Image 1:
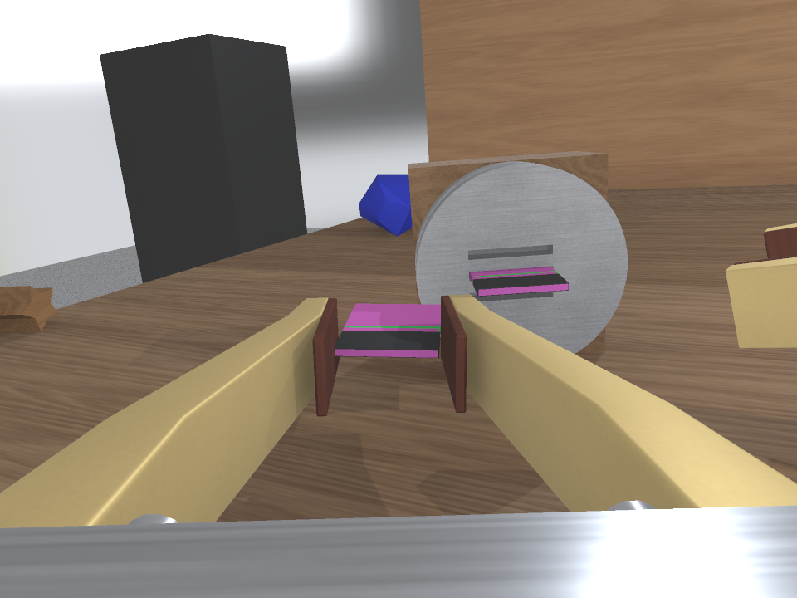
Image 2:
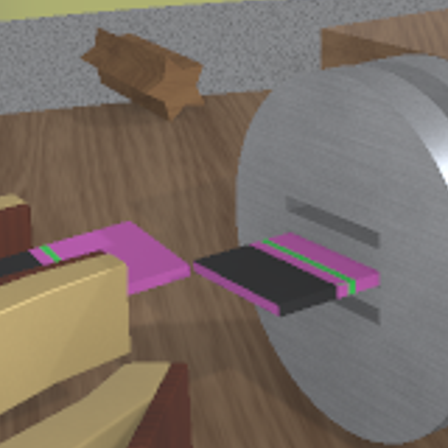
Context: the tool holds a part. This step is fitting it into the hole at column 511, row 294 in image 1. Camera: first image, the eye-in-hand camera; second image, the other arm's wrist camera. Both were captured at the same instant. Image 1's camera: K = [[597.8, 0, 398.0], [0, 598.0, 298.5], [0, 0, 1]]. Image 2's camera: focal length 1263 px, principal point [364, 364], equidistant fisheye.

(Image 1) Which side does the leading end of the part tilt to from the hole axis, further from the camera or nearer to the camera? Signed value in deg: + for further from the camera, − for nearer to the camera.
-2
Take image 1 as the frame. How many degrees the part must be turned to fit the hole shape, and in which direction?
3° counterclockwise
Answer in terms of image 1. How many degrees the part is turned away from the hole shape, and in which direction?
3° clockwise
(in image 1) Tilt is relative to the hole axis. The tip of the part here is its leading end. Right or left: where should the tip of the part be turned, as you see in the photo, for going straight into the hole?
left
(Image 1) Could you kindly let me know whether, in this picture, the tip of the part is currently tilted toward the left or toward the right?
The tip is tilted toward the right.
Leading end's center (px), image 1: [398, 307]
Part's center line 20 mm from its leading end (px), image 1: [391, 333]
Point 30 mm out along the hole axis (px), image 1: [531, 325]
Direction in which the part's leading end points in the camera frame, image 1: [0.09, -0.31, 0.95]
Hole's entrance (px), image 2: [332, 294]
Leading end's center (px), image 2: [159, 246]
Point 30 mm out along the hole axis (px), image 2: [178, 344]
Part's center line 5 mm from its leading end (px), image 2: [134, 254]
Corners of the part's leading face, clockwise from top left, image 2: [130, 220], [190, 264], [191, 275], [132, 230]
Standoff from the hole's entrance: 13 mm
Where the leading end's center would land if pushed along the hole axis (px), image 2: [221, 229]
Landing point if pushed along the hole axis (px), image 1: [399, 295]
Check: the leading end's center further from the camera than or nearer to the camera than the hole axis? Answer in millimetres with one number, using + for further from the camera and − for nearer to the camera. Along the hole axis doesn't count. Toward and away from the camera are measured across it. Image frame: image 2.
+29
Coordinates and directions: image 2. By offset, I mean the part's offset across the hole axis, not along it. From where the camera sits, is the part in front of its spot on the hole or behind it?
behind
